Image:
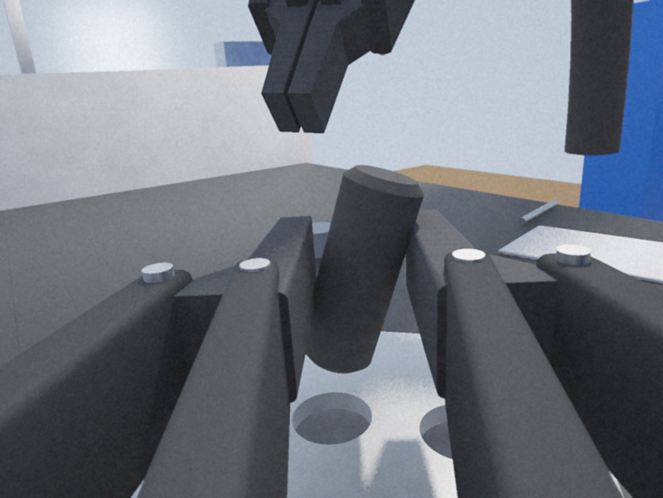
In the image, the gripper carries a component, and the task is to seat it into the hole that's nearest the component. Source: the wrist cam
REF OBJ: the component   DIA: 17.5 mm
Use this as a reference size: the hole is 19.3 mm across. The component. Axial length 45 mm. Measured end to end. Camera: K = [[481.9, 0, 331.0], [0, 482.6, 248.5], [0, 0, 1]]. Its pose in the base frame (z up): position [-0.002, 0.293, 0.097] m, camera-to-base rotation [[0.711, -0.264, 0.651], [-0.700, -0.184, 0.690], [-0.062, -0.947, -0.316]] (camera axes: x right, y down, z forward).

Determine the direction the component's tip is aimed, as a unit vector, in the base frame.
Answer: [-0.19, 0.23, -0.95]

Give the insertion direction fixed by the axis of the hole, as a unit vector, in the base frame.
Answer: [0.00, 0.00, -1.00]

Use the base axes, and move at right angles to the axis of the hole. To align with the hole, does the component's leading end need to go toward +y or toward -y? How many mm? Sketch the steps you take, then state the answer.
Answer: Move to the right ≈ -1.6 mm, along [0.74, -0.67, 0.00]
Move further from the camera ≈ -4.4 mm, along [0.67, 0.74, 0.00]
y: -1.6 × -0.67 + -4.4 × 0.74 = -2.2 mm
=> 2.2 mm -y

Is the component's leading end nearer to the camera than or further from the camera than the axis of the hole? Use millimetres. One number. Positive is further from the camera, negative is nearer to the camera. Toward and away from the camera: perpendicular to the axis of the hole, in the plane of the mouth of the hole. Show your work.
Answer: Tip at (334, 356), hole at (332, 416)
Gap along the axis ≈ 13.6 mm
Pushed straight in, it lands at (337, 404)
Its miss has a component of 11.5 px further from the camera
Scale that way ≈ 2.6 px/mm
Offset = 11.5 / 2.6 = 4.4 mm
=> 4.4

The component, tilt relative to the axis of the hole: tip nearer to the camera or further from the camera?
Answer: Further

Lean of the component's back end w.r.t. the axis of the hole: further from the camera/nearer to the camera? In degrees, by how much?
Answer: 2° nearer

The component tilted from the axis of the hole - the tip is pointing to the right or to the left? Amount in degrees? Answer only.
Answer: 17° left

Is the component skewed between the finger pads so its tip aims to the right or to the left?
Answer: Left

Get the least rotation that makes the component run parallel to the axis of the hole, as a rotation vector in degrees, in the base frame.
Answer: [-13, -11, 0]

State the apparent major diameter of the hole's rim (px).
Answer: 81

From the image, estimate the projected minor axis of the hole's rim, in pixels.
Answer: 52

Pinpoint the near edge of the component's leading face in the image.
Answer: (335, 372)

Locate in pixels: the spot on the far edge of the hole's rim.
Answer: (330, 392)

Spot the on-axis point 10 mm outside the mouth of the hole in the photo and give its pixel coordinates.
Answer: (329, 380)

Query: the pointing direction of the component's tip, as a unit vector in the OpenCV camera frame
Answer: [-0.24, 0.91, 0.33]

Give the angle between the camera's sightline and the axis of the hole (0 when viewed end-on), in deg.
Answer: 53
